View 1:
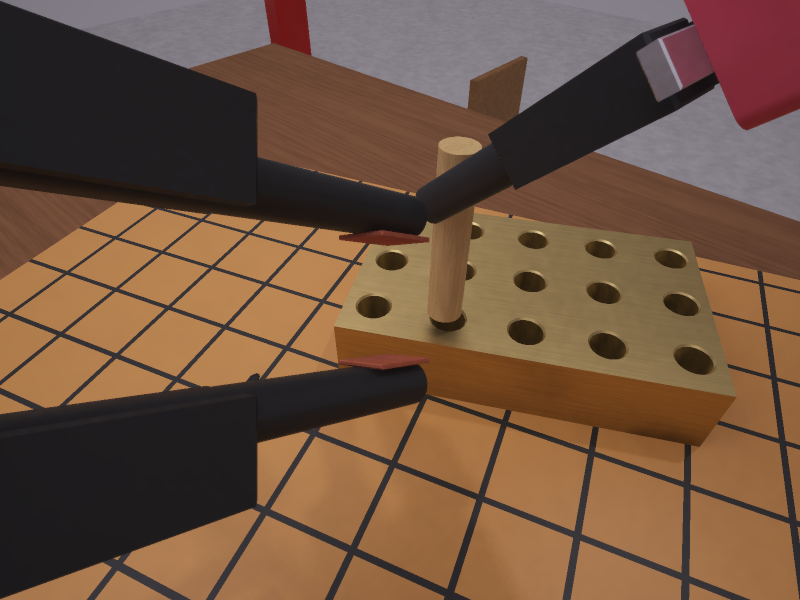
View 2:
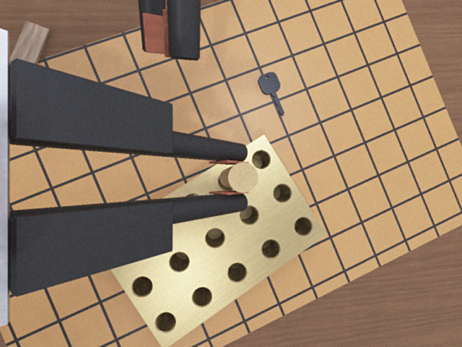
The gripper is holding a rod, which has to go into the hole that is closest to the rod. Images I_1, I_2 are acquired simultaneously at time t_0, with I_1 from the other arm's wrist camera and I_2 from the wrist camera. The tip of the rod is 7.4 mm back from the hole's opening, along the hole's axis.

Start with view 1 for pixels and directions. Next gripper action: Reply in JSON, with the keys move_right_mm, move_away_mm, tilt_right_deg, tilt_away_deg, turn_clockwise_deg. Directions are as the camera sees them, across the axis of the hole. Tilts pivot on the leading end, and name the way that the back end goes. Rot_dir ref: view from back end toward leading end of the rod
{"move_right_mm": 2.4, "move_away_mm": 2.3, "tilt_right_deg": 0, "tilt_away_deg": -2, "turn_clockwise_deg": 0}
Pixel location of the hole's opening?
x=448, y=317
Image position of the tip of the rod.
x=444, y=310
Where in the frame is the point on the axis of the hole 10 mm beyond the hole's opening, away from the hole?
x=449, y=304
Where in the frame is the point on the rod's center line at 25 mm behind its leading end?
x=447, y=274
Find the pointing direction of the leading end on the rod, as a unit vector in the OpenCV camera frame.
[-0.01, 0.76, 0.65]
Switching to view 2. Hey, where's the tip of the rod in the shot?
x=228, y=177
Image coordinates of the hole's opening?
x=227, y=180
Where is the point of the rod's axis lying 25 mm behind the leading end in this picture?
x=231, y=177
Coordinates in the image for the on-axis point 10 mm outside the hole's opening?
x=228, y=180
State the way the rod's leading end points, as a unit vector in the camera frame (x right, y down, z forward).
[-0.13, 0.00, 0.99]
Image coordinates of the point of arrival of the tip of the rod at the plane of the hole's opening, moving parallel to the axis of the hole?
x=228, y=177
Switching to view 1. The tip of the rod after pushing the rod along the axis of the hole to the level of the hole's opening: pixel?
x=443, y=320
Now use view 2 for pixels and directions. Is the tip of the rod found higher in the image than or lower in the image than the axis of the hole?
Higher
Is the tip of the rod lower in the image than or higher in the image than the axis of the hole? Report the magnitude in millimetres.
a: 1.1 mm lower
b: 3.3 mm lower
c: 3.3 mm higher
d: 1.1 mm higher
c
